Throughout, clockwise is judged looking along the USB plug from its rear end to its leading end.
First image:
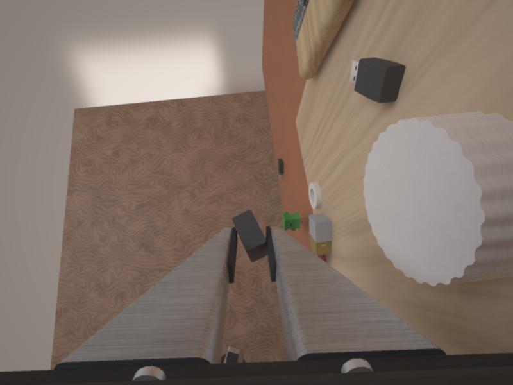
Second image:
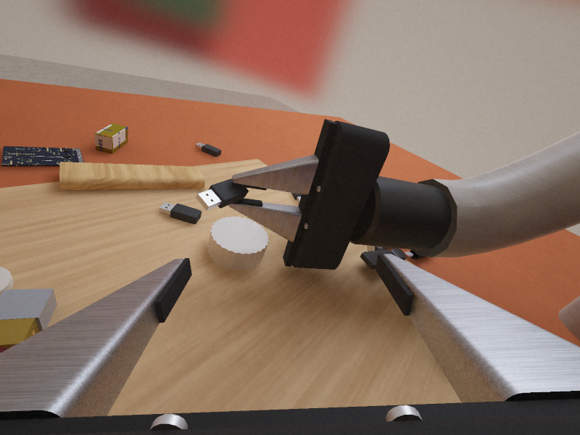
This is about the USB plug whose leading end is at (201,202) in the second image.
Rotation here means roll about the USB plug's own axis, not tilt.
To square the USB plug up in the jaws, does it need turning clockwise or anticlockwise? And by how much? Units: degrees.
24.0° clockwise
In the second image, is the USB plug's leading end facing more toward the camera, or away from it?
toward
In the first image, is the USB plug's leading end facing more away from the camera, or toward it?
away
